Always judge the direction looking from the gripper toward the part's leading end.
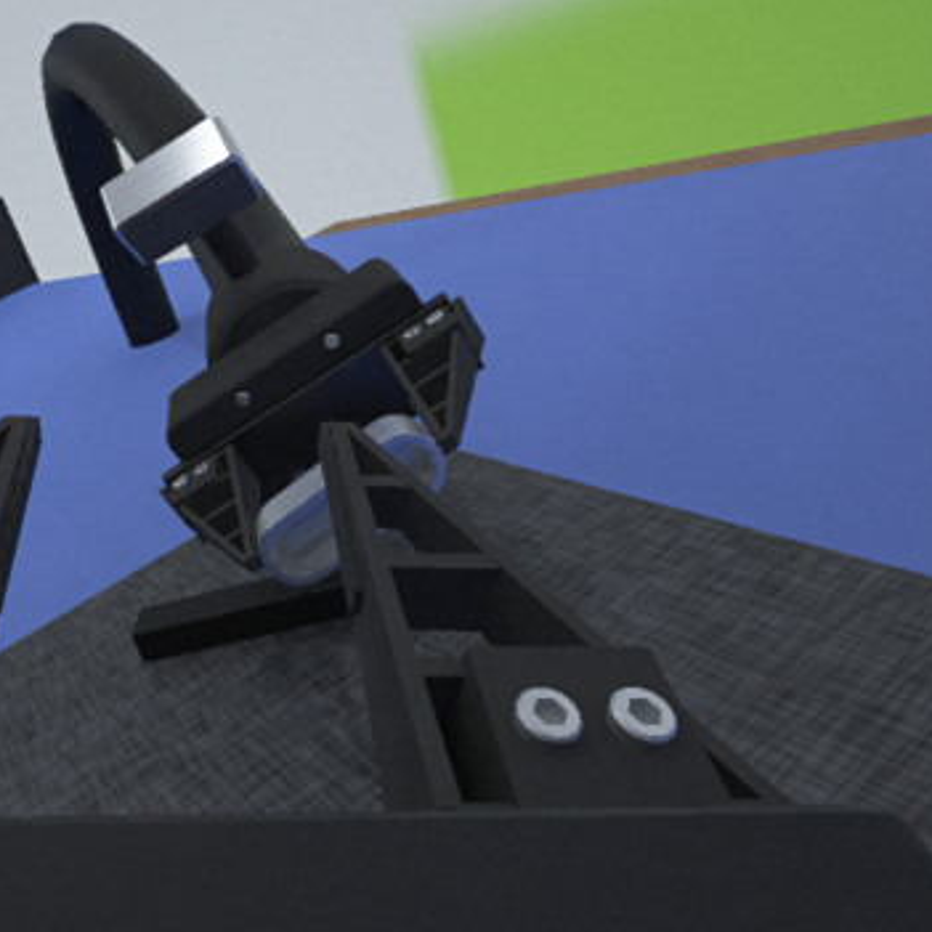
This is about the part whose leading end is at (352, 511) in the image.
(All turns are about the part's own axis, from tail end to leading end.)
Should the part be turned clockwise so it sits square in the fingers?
No

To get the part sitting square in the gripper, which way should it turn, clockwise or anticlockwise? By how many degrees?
4.7 deg anticlockwise

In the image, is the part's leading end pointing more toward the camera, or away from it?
Toward
